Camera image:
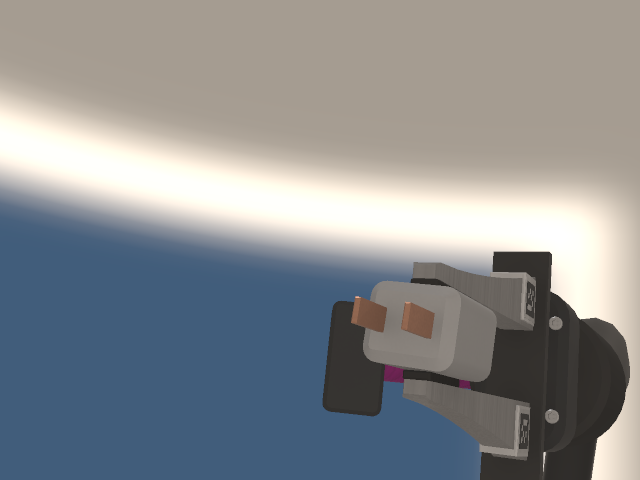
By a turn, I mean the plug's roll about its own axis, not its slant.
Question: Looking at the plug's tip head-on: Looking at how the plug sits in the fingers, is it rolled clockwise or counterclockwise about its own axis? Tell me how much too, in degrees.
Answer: 4 degrees clockwise
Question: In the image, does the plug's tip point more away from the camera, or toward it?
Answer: toward
